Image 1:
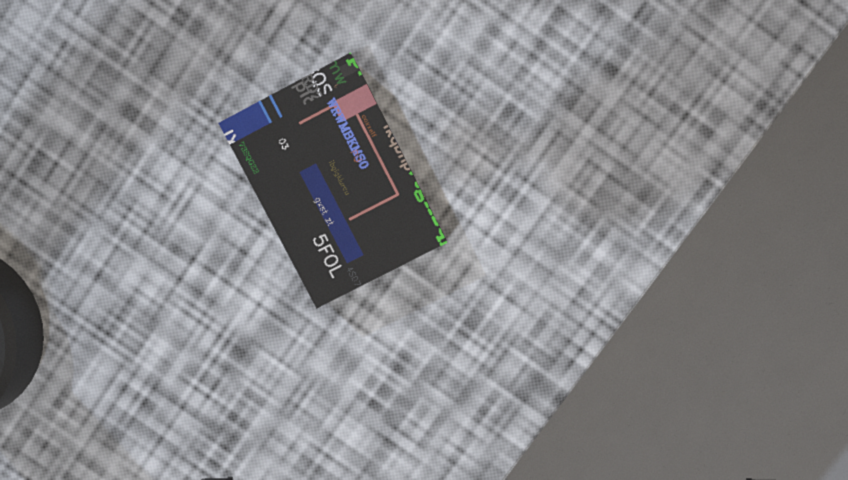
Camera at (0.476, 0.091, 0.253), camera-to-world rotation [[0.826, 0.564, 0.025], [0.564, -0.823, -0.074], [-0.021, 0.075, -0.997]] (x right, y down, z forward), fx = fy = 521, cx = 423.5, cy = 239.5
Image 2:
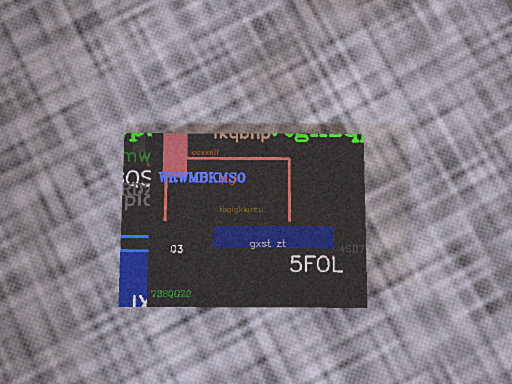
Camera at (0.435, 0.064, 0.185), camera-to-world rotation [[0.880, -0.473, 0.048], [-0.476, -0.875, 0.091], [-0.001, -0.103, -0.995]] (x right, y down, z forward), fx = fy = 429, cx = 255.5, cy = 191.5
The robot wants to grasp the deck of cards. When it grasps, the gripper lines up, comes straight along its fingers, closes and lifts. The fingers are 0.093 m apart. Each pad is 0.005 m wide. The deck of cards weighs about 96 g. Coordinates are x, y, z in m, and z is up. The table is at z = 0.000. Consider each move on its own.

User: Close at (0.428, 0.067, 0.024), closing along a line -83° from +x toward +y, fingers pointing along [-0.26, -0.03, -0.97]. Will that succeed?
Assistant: No.

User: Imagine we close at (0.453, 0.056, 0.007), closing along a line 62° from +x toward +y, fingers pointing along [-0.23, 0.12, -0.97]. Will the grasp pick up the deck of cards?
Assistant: Yes

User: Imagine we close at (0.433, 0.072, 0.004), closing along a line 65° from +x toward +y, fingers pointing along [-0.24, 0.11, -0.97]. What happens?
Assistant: It's held firmly, and lifts cleanly.
